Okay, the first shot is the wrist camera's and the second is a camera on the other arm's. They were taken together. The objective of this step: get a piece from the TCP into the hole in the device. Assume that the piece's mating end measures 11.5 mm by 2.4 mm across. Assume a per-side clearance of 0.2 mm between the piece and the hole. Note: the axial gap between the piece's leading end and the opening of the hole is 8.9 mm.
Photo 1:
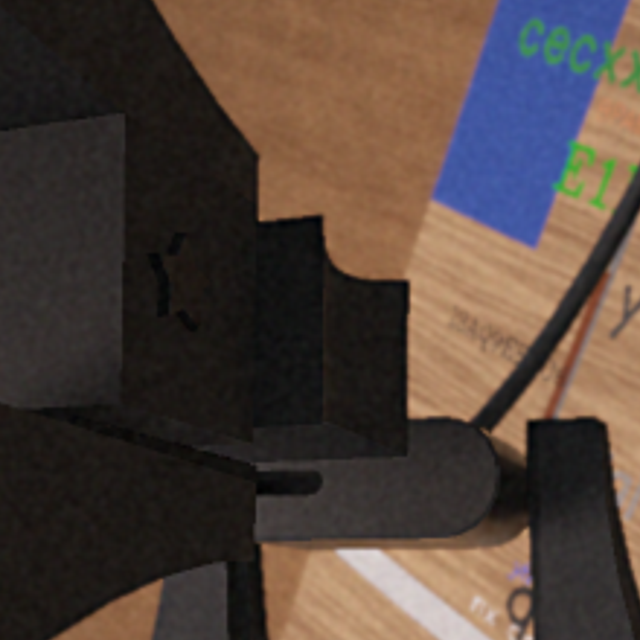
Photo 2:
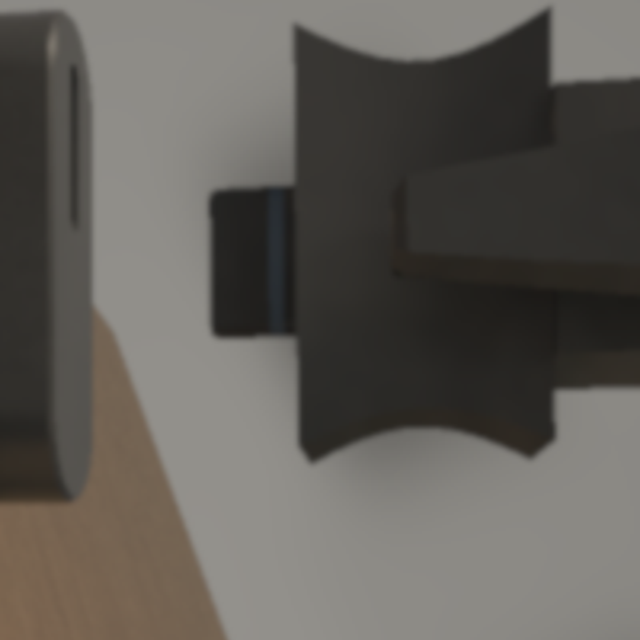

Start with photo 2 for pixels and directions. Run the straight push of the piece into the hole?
Not yet. Shift the piece 8.7 mm up in the image and 5.6 mm toward the camera. Then slide it straight in.
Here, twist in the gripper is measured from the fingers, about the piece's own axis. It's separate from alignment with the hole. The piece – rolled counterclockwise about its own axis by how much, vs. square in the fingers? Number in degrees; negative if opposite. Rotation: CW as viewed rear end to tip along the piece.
0
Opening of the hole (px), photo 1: [271, 483]
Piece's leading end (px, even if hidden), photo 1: [293, 392]
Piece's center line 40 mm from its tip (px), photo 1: [19, 277]
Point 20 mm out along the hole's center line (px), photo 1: [170, 456]
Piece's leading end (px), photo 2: [211, 264]
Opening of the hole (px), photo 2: [74, 148]
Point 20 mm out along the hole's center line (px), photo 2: [354, 136]
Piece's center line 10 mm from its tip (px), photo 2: [341, 259]
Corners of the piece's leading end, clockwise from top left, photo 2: [208, 190], [212, 198], [213, 337], [210, 331]
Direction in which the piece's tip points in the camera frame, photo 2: [-0.99, 0.01, 0.13]
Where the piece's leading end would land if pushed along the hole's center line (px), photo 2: [98, 267]
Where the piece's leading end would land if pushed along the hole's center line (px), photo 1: [330, 408]
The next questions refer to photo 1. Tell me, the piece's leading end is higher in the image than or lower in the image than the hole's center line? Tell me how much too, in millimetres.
Higher, 9.5 mm
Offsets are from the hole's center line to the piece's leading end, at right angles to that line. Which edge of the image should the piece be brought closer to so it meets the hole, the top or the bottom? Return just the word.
bottom
